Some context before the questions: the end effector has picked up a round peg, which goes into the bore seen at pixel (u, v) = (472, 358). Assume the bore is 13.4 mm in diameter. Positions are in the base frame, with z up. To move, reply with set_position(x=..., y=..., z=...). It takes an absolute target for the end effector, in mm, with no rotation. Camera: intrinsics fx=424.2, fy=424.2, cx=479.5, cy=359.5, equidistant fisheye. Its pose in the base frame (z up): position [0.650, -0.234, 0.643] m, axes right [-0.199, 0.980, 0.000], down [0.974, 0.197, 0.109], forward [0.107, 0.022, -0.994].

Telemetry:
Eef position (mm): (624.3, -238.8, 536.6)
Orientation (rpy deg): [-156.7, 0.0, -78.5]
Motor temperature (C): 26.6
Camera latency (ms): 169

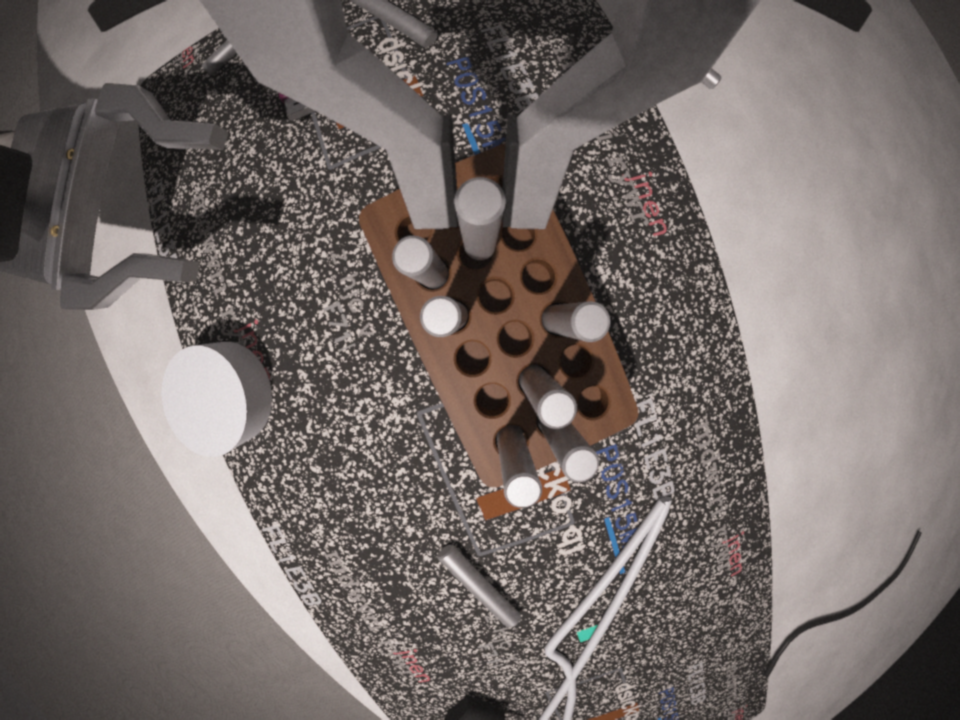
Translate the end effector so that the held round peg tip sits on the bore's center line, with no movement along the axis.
set_position(x=667.2, y=-233.1, z=536.6)
